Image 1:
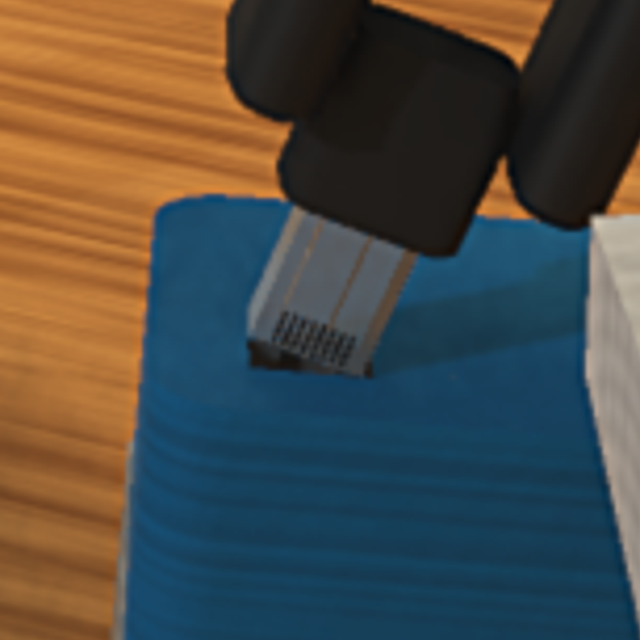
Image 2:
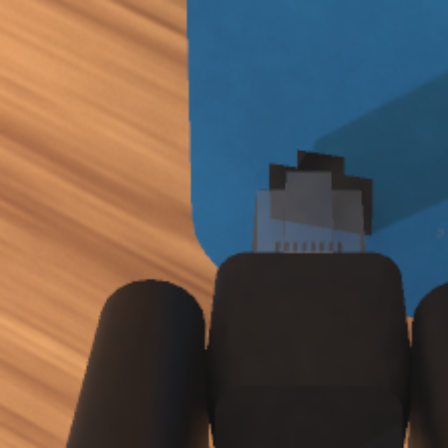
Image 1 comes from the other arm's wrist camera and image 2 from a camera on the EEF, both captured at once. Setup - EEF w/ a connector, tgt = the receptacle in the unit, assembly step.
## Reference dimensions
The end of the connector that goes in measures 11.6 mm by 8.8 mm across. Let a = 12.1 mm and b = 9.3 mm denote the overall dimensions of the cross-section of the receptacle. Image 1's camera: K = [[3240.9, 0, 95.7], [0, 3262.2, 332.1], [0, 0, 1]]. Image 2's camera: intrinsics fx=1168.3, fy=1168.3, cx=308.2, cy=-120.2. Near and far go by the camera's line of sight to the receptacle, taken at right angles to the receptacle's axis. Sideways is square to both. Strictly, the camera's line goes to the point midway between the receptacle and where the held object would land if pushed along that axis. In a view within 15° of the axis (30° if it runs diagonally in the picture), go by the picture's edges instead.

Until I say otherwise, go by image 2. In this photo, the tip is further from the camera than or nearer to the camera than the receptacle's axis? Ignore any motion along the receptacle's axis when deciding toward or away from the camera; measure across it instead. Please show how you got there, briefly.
Image 2: tip at (308, 214), receptacle at (320, 199)
Image 1: tip at (303, 343), receptacle at (309, 358)
Let g be the gap along the axis, d the offset away from image 2's camera, and s the offset to the right in image 2
s ≈ -0.3 mm
In image 2 it looks 2.0 mm out along the axis: 0.56 g + 0.83 d = 2.0
In image 1 it looks 1.3 mm out along the axis: 0.92 g - 0.37 d - 0.14 s = 1.3
Solving: g = 1.8 mm, d = 1.2 mm
=> further
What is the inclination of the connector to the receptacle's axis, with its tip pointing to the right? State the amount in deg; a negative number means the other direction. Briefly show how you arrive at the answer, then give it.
Tip at (308, 214)
30 mm back along its center line: (308, 409)
If it were straight, that would be at (210, 389)
The difference has a component of 95.7 px to the right
At about 11.55 px/mm, that's 95.7 / 11.55 = 8.3 mm
Its rear end leans asin(8.3 / 30) = 16° that way, so its tip points to the left
=> -16
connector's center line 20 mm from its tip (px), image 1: (385, 165)
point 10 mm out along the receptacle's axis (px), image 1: (320, 262)
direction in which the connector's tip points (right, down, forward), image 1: [-0.36, 0.84, 0.41]
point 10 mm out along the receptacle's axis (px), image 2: (293, 247)
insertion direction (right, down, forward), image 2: [0.29, -0.25, 0.92]
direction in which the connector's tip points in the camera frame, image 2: [0.00, -0.30, 0.95]
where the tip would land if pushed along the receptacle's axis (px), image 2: (313, 205)
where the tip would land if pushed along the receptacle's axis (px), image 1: (301, 361)
